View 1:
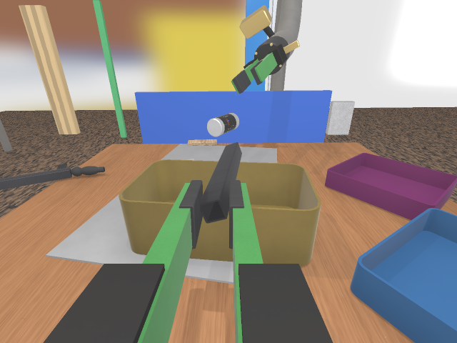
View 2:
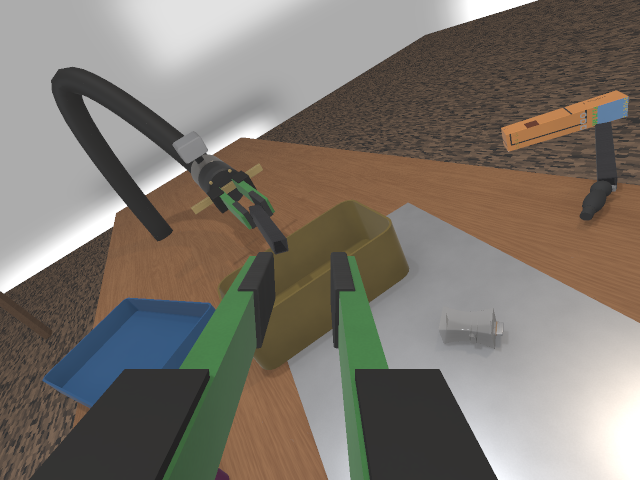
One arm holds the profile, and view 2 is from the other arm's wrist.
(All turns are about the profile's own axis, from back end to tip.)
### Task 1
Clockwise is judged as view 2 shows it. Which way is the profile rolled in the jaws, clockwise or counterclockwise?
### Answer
clockwise
